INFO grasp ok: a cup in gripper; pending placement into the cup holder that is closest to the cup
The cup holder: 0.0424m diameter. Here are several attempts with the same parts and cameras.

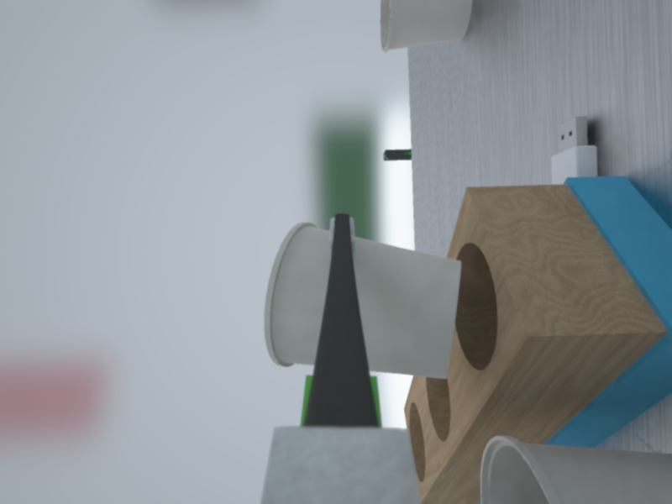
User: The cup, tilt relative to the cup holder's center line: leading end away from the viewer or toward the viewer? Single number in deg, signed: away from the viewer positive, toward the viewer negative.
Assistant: -15

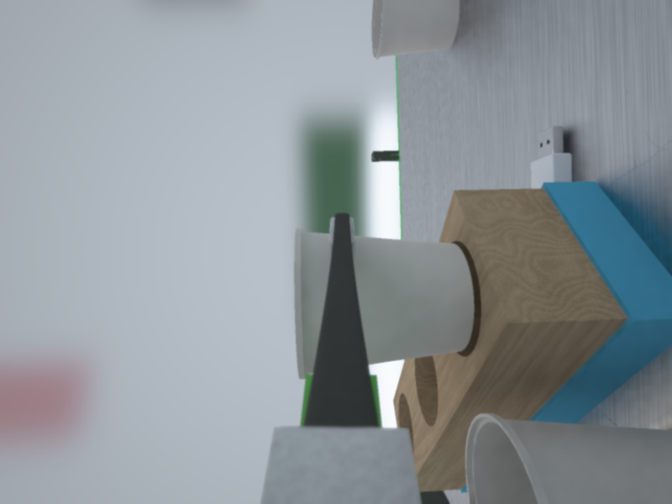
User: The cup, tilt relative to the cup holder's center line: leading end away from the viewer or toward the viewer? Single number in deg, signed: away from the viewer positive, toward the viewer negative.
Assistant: 0

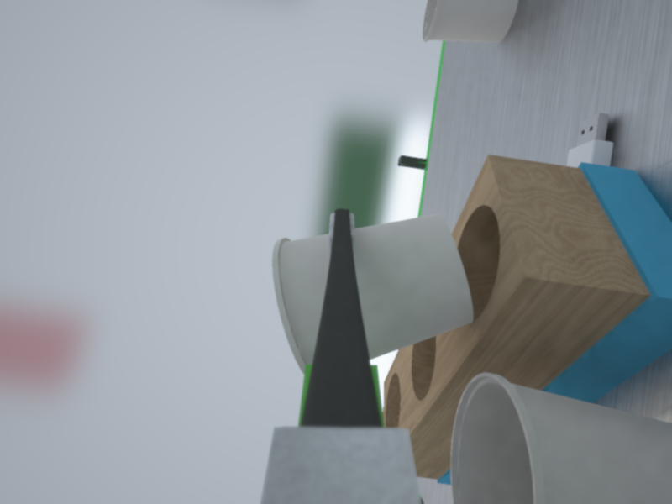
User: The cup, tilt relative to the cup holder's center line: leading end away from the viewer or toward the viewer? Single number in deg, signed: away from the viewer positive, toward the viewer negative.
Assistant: -9

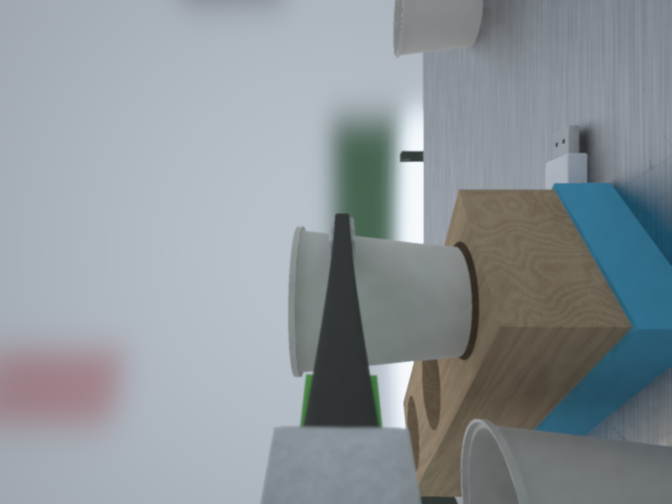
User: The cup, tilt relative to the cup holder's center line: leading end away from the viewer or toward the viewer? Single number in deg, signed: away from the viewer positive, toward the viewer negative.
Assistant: 0

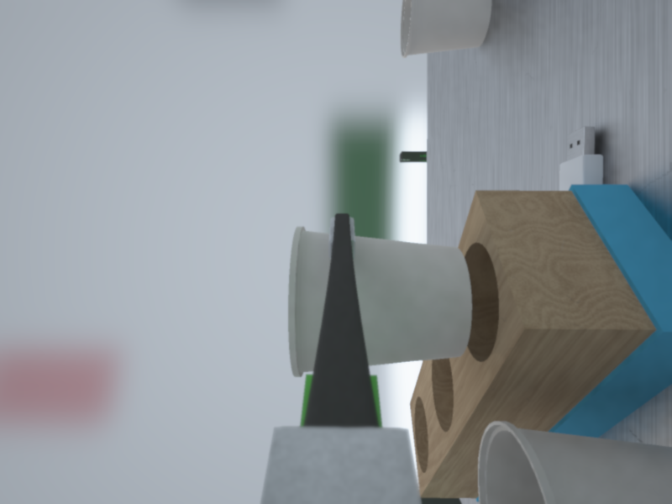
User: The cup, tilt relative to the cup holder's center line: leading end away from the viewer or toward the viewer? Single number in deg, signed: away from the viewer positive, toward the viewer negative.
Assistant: 0

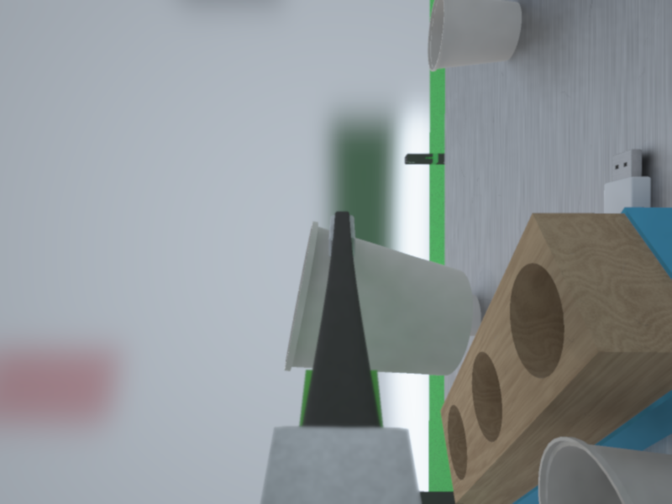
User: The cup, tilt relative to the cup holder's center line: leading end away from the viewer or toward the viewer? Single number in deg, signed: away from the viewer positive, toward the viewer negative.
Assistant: +8

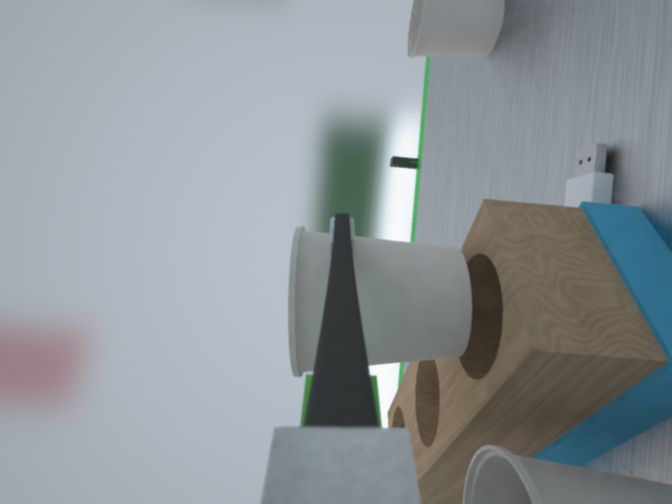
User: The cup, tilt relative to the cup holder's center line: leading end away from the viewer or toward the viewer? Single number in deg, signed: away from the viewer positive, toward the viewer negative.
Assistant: -3

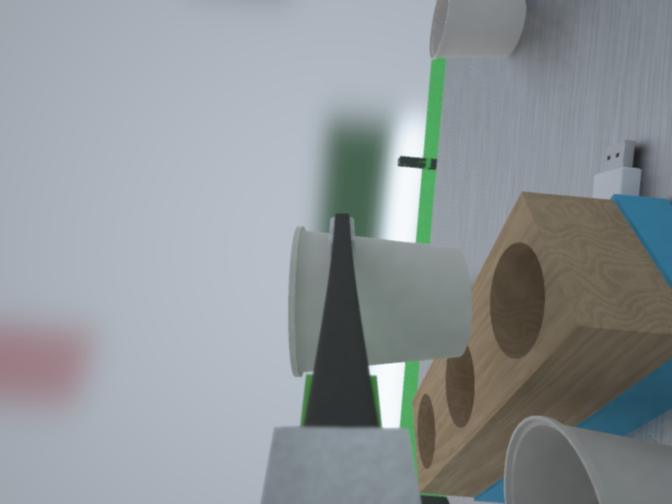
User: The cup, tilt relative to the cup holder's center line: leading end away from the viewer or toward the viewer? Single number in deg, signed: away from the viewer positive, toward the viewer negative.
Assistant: -2
